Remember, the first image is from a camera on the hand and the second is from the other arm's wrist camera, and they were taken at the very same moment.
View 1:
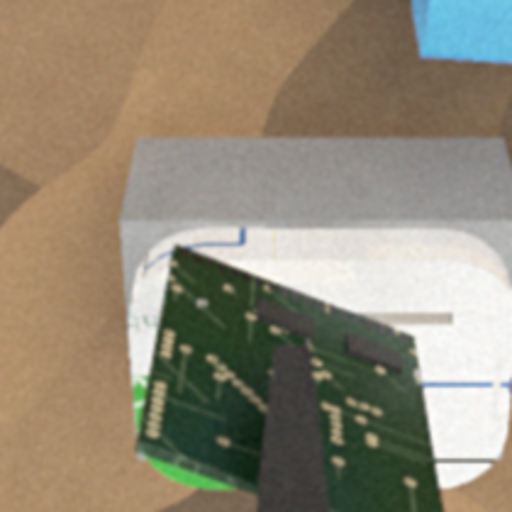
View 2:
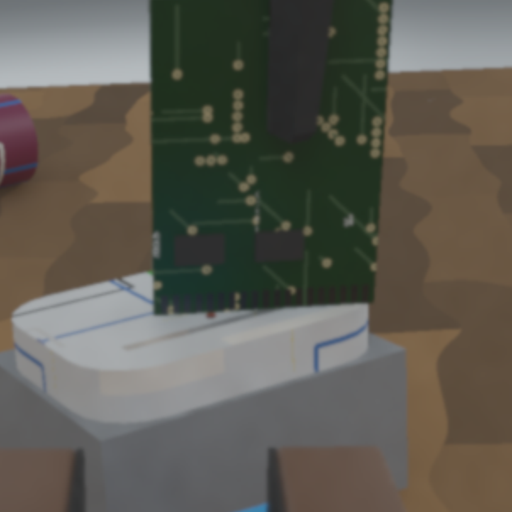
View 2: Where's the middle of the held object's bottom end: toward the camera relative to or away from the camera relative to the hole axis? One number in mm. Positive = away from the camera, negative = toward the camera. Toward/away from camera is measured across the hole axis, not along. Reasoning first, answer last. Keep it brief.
View 2: leading end at [264, 308], hole at [222, 322]
View 1: leading end at [294, 293], hole at [324, 318]
Let g be the gap along the axis, d the offset away from view 2's camera, and s the offset to the right in view 2
s ≈ 7.6 mm
In view 2 it looks 2.1 mm out along the axis: 0.94 g + 0.35 d - 0.01 s = 2.1
In view 1 it looks -4.4 mm across the axis (right is positive): -0.56 d - 0.83 s = -4.4
Solving: g = 3.6 mm, d = -3.4 mm
Answer: -3.4
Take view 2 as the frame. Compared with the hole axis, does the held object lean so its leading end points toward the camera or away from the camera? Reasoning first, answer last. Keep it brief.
If it were straight, the held object would be seen about 70° from end-on
It's seen about 64° from end-on
Its rear end leans 70 - 64 = 6° toward the camera, so its leading end points away from the camera
Answer: Away
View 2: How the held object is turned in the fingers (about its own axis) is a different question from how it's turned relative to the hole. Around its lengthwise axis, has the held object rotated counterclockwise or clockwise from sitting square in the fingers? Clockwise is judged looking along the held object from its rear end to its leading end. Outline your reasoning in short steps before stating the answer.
Across its leading end, its midline runs from [153, 314] to [372, 302]
Square in the fingers, that would run from [168, 334] to [353, 284]
So it's rolled about 23° clockwise
Answer: Clockwise
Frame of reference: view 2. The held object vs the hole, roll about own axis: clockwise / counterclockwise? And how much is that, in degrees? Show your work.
Across its leading end, its midline runs from [153, 314] to [372, 302]
Matched to the hole, that would run from [168, 334] to [353, 284]
So it's rolled about 23° clockwise
Answer: Clockwise, 23 degrees
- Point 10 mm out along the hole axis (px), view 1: [325, 355]
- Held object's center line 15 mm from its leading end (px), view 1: [294, 339]
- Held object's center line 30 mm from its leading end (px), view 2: [268, 149]
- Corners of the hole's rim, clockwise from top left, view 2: [120, 346], [310, 296], [317, 299], [127, 350]
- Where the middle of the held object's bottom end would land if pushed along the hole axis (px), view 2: [265, 327]
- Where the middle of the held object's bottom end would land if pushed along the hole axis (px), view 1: [294, 281]
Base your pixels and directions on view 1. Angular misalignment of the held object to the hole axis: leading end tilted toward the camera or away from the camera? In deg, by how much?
Away, 7 degrees
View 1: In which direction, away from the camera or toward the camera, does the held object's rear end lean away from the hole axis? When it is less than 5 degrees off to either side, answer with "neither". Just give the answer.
Toward
